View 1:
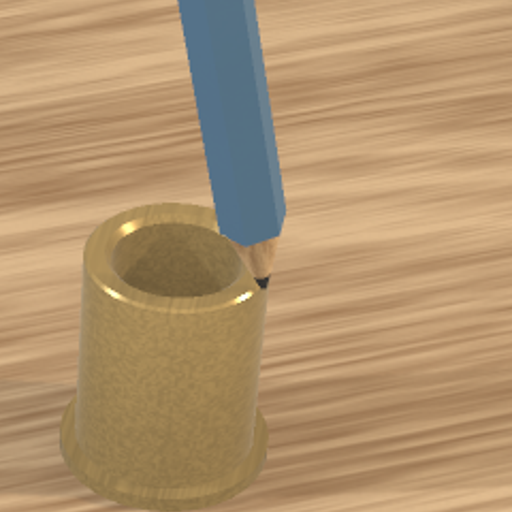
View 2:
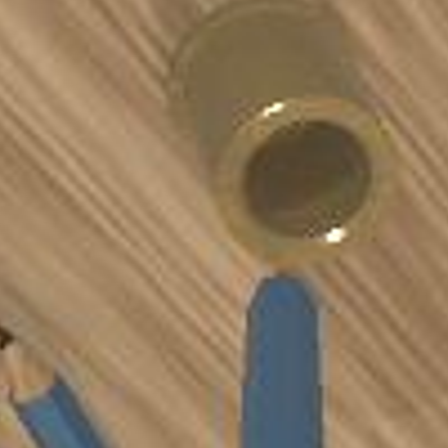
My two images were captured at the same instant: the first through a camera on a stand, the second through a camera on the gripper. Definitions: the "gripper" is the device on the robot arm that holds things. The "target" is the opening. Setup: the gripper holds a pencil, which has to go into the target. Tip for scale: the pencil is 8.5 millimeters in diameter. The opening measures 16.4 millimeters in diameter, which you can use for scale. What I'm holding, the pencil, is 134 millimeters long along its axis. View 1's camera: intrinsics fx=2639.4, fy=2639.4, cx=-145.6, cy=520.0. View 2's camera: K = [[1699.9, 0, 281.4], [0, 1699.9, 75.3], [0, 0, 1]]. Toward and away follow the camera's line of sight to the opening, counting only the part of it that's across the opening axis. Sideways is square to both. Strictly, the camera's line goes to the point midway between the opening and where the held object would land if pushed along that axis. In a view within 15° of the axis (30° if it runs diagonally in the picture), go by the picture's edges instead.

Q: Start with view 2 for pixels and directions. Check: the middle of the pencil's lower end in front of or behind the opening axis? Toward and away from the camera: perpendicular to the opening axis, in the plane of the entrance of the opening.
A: behind
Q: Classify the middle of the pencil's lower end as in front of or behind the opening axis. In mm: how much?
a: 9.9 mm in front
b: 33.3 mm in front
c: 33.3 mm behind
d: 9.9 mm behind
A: d
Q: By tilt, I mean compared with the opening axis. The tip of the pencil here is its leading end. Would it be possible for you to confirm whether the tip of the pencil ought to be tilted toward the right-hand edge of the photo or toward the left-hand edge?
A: It ought to be tilted toward the left-hand edge.
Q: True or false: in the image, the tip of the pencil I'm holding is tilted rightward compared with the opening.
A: True
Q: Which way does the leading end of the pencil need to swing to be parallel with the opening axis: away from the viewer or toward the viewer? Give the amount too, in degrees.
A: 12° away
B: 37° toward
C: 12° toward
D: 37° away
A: C
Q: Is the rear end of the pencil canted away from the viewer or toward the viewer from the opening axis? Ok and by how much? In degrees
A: 12° toward
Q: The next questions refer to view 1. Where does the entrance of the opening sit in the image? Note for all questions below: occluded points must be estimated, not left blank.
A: [177, 254]
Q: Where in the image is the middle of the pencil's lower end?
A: [263, 287]
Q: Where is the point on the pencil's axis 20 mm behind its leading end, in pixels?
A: [243, 168]
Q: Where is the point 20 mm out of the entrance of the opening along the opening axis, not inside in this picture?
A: [187, 119]
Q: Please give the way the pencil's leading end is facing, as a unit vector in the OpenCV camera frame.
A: [0.23, 0.64, 0.74]
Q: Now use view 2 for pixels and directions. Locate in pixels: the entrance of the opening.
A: [309, 184]
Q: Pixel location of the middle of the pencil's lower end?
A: [281, 271]
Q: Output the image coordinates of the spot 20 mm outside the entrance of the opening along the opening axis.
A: [347, 263]
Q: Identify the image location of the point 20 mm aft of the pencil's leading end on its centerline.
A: [281, 335]
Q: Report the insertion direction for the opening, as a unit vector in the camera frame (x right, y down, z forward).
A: [-0.20, -0.39, 0.90]
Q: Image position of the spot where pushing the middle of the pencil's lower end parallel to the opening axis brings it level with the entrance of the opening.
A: [281, 270]
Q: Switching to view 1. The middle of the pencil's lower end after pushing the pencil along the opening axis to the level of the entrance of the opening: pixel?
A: [263, 288]
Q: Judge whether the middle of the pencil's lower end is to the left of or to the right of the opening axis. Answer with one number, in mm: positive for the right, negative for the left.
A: 11.0
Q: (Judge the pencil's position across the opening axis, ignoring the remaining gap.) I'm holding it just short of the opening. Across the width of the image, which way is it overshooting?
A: To the right.
